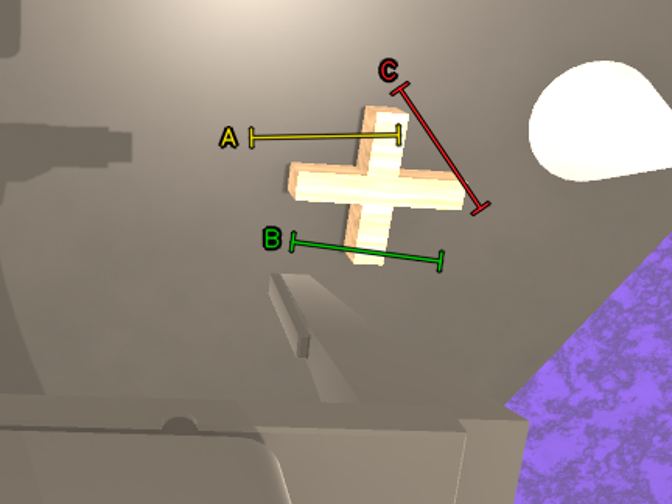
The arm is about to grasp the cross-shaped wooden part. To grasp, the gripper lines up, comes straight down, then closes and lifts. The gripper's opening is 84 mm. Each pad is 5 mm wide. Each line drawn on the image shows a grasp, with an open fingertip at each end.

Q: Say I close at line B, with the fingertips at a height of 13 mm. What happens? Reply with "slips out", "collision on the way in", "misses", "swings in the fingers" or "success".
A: success
